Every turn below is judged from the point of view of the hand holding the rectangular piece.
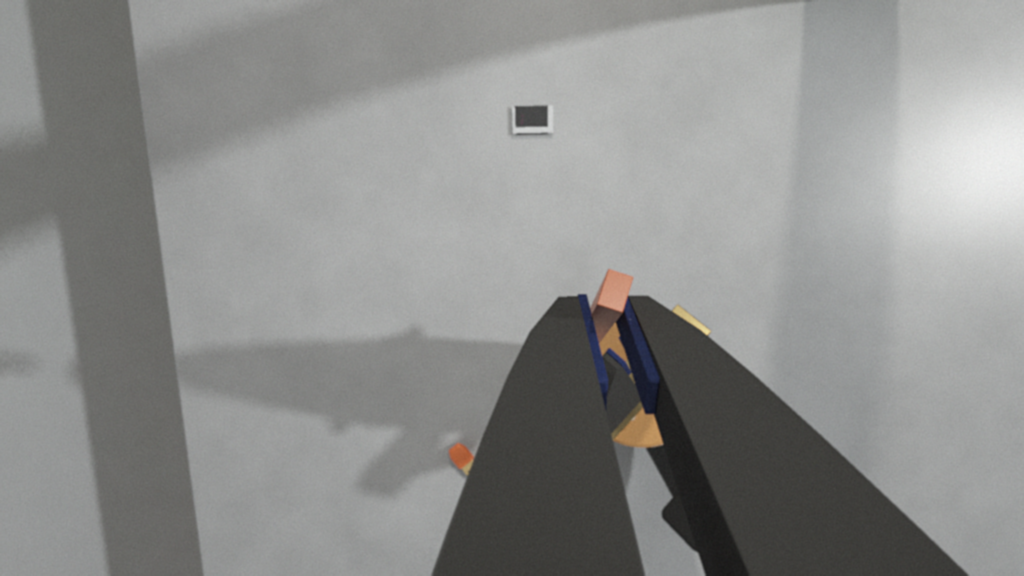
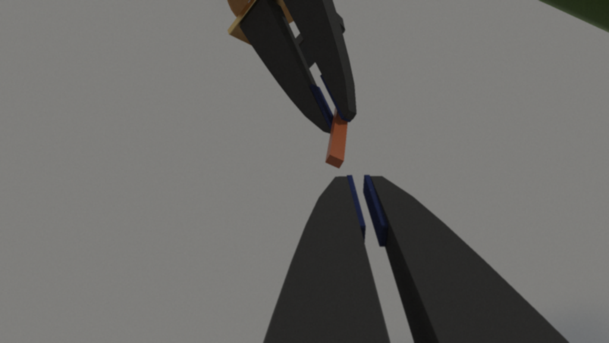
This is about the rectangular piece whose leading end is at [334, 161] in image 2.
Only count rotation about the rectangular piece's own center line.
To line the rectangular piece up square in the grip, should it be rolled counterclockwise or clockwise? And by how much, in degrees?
20° counterclockwise
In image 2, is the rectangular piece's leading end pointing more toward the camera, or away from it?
toward
